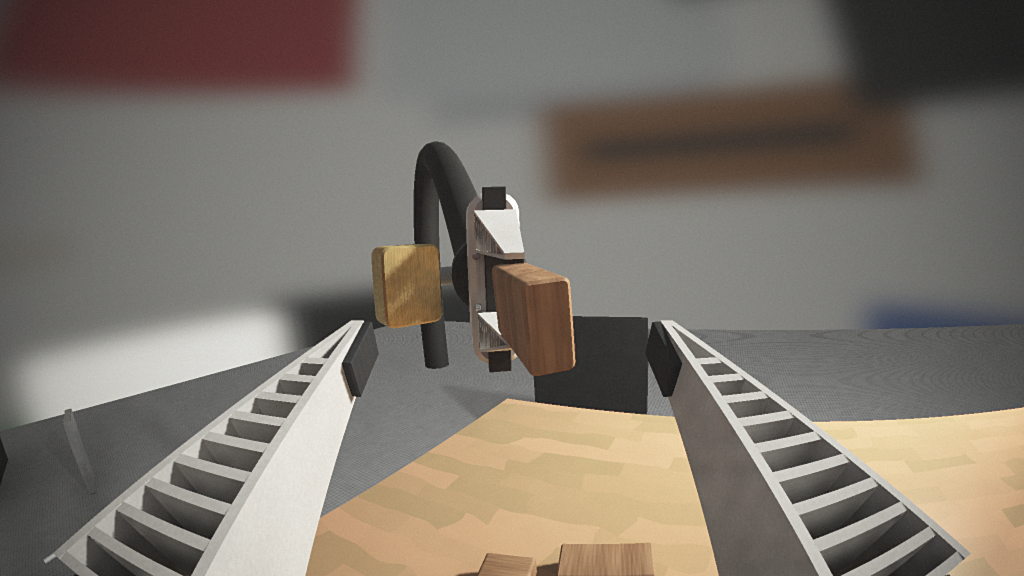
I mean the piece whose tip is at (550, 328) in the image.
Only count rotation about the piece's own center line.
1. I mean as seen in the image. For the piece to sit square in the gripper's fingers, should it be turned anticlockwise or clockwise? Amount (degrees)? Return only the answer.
4° clockwise
